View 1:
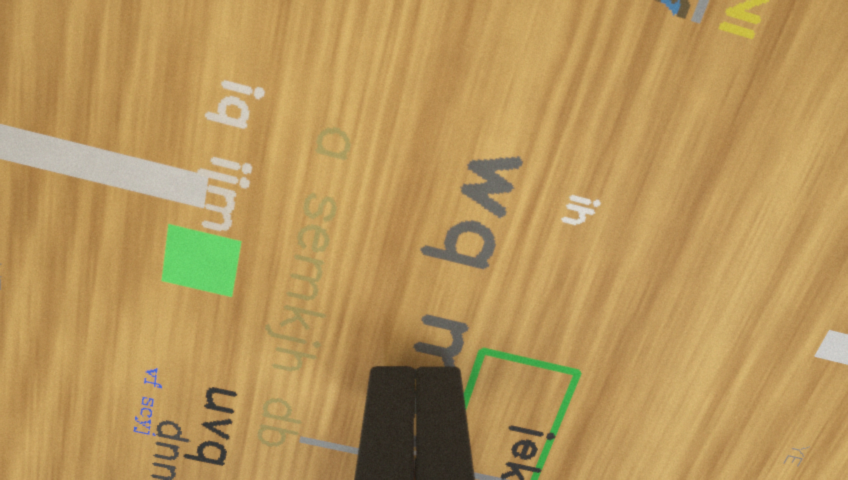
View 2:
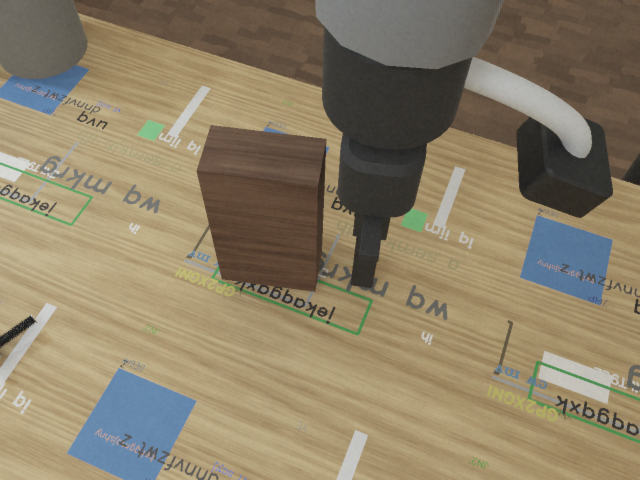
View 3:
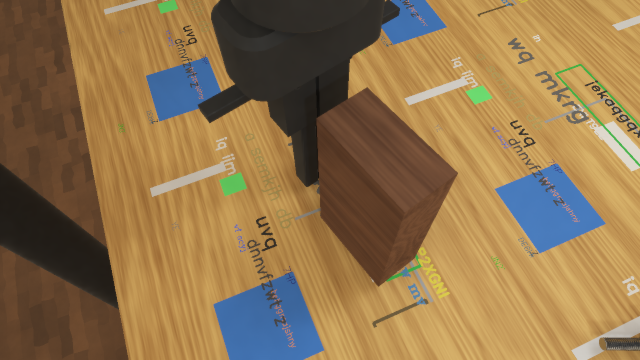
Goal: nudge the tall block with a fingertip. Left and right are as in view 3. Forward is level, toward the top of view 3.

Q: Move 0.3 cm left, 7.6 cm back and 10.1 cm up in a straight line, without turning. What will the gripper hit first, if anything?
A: The tall block
